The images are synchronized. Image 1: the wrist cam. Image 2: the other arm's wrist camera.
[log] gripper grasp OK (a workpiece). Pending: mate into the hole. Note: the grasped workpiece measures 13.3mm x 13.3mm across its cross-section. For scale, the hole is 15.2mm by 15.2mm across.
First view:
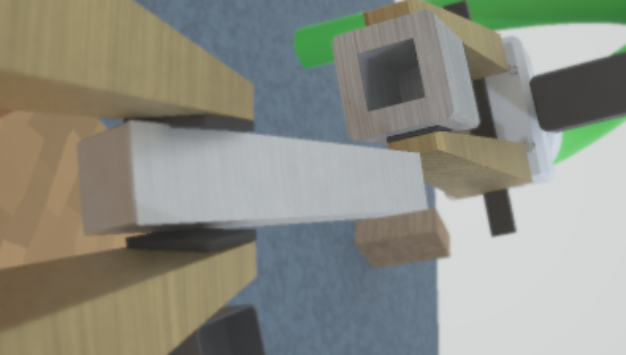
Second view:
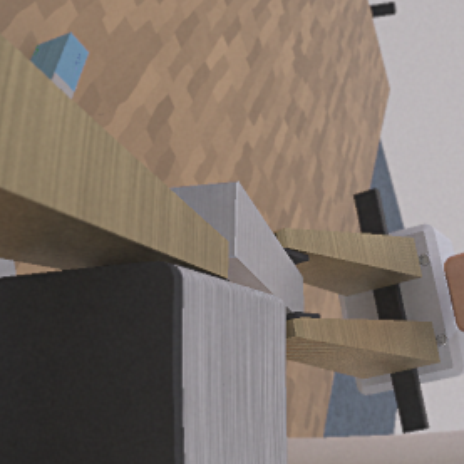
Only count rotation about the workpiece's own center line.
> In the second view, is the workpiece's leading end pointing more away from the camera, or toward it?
Toward
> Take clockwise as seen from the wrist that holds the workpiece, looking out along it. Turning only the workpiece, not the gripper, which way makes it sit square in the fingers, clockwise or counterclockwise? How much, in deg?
10 degrees clockwise
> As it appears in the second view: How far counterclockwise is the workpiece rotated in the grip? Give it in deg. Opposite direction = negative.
-10
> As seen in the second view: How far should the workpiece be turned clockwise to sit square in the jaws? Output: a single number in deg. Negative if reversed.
-10
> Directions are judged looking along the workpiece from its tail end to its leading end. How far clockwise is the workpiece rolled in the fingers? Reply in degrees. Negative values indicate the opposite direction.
-10
